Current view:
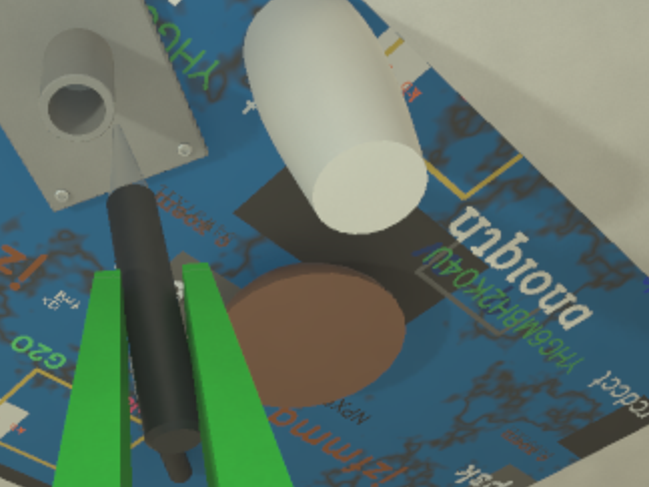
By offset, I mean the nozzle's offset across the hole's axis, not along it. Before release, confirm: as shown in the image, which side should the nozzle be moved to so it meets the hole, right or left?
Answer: Left

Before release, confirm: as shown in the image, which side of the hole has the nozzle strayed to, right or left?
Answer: Right

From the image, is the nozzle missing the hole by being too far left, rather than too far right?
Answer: No

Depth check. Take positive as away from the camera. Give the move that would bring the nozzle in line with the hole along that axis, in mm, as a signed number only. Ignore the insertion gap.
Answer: +3.7

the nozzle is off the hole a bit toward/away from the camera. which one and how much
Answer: toward, 3.7 mm

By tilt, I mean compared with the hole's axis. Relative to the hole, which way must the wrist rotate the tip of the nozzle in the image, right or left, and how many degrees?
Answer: Right, 6.1 degrees

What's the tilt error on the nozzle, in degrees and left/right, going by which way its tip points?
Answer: 6.1° left

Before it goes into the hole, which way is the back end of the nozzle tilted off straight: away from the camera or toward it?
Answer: The back end is tilted 9.3° away from the camera.

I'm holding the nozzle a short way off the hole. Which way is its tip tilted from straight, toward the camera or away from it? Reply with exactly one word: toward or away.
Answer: toward

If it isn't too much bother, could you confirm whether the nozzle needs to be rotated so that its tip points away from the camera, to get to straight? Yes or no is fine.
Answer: Yes
